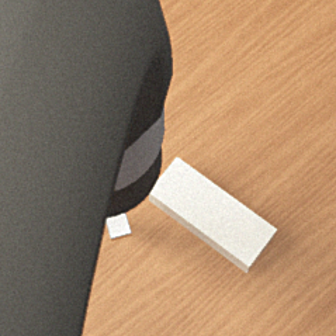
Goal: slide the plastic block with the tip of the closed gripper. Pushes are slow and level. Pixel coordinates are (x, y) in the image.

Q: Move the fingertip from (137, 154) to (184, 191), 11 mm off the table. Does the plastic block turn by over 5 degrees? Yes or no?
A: No
